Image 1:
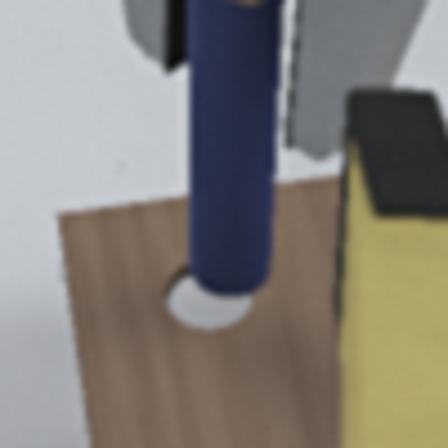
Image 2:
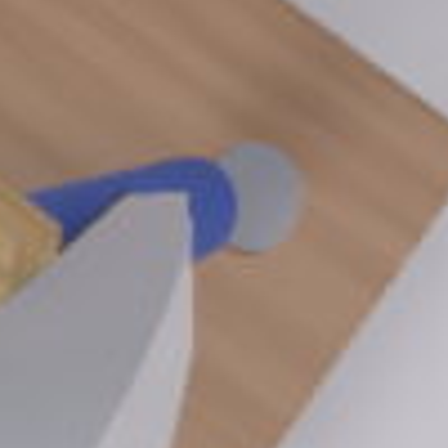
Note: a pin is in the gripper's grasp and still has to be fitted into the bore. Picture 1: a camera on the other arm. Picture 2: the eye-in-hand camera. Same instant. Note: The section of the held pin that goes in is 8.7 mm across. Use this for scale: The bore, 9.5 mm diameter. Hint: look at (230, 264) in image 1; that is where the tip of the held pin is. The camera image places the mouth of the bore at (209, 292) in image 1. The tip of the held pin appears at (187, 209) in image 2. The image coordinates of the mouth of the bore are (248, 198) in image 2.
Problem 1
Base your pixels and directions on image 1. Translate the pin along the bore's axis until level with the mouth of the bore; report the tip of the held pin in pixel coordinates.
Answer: (231, 308)
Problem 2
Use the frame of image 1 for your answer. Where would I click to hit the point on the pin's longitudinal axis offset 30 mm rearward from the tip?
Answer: (235, 74)
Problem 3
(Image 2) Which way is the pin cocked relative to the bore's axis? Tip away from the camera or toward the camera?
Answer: Toward
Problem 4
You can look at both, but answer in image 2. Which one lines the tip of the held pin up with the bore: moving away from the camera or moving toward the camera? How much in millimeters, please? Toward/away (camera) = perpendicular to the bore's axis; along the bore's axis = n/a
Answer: Toward, 3 mm
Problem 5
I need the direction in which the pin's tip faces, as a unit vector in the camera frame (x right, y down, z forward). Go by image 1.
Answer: [-0.01, 0.61, 0.80]
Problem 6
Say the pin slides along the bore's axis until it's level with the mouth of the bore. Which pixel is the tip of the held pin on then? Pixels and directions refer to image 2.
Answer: (213, 200)
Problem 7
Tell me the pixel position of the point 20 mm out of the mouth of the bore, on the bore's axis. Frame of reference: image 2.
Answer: (181, 220)
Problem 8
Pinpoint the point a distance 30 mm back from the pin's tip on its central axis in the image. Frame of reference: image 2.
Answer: (52, 249)
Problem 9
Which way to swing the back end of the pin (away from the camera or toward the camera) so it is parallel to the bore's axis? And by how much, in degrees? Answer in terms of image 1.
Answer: Away, 1°
